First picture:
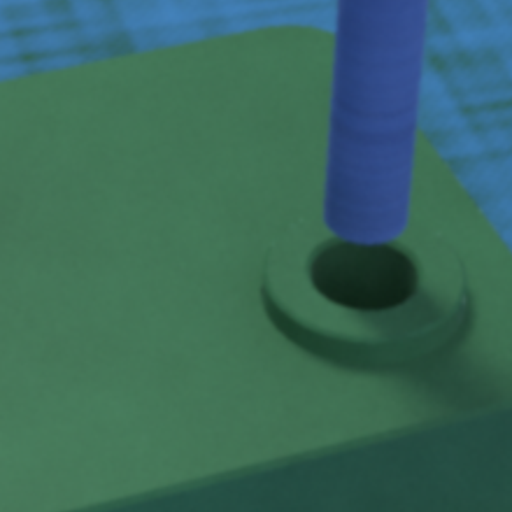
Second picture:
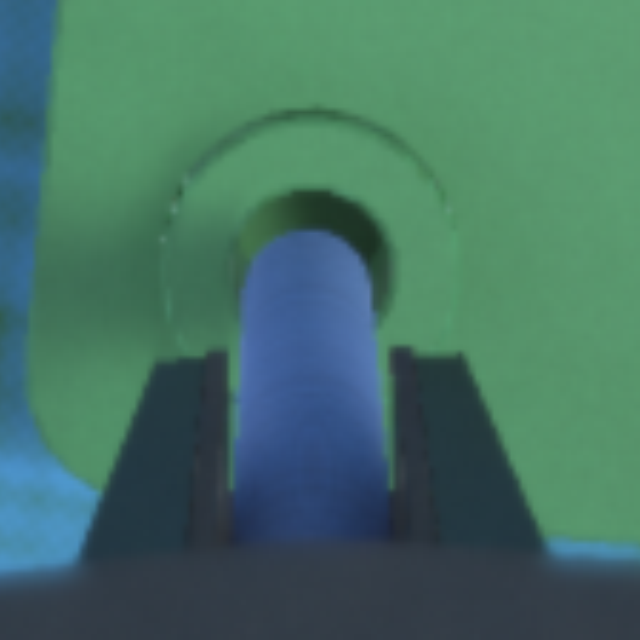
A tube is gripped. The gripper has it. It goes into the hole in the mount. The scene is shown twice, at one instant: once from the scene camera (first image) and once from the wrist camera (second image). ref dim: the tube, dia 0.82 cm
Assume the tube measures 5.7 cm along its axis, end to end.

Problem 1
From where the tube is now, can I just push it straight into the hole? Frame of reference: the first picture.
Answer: Yes. It's lined up and straight, so push it straight in.
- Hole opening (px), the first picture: (364, 271)
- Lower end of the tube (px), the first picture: (365, 216)
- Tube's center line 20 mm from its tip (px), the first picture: (378, 50)
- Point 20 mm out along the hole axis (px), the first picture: (378, 110)
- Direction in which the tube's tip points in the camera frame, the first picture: [0.01, 0.80, 0.60]
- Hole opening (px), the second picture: (311, 272)
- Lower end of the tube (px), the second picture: (307, 294)
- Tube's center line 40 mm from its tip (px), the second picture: (311, 525)
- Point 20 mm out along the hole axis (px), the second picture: (312, 367)
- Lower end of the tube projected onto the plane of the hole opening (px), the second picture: (306, 262)
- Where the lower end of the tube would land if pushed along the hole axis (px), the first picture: (360, 274)
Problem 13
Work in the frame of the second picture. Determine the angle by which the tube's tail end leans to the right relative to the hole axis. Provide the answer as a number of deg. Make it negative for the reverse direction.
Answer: 0
